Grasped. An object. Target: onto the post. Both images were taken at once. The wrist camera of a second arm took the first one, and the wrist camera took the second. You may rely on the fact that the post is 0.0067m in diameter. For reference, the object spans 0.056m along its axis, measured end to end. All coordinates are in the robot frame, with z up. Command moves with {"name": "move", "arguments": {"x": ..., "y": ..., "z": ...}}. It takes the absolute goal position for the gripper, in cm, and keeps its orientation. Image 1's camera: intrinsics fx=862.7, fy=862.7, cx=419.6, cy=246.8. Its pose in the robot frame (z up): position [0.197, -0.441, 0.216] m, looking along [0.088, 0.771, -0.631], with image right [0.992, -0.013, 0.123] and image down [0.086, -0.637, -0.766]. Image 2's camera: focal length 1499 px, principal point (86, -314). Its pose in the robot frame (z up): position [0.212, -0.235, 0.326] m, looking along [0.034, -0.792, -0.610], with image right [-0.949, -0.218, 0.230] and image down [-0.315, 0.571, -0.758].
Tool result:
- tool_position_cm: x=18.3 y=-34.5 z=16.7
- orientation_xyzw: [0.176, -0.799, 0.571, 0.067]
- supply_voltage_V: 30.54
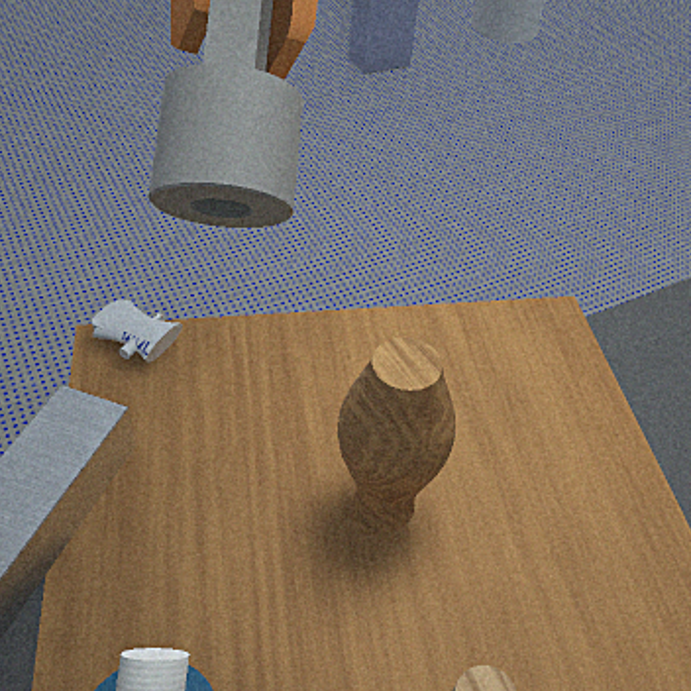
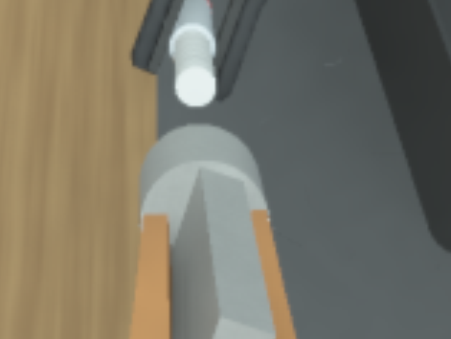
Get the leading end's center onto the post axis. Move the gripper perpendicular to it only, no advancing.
{"name": "move", "arguments": {"x": 18.2, "y": -34.4, "z": 16.6}}
